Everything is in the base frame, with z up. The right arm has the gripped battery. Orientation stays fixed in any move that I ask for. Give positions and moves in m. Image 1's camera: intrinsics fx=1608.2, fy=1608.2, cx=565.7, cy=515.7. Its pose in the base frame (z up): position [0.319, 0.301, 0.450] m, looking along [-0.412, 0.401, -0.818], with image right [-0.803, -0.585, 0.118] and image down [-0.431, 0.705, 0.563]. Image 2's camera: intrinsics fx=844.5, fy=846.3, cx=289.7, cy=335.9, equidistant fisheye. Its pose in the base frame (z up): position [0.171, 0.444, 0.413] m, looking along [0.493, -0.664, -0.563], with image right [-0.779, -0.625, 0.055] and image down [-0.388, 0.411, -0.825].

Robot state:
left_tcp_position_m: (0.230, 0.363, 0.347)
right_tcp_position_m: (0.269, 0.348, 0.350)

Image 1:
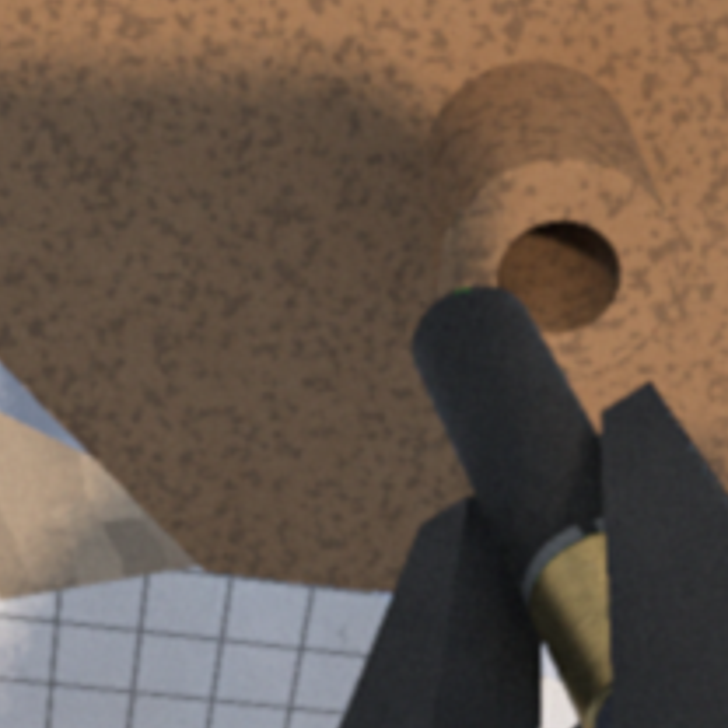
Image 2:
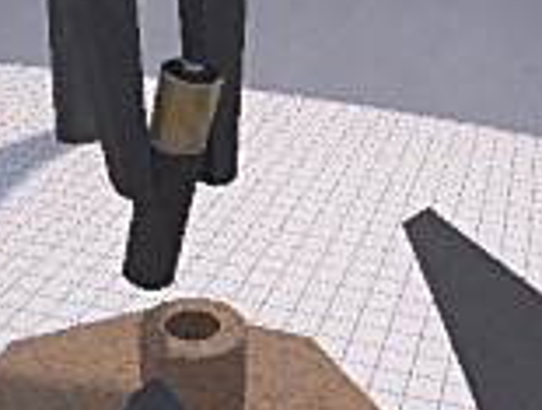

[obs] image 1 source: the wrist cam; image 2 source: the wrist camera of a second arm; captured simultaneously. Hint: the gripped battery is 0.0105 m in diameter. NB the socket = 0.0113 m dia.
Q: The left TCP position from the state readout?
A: (0.230, 0.363, 0.347)
